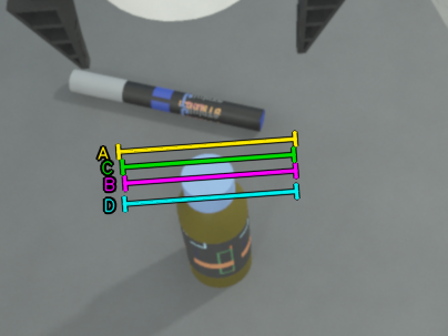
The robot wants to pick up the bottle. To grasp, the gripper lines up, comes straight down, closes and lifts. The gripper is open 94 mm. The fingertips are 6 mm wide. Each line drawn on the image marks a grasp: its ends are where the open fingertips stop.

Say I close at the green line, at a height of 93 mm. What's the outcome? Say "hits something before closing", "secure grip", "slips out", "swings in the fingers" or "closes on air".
slips out
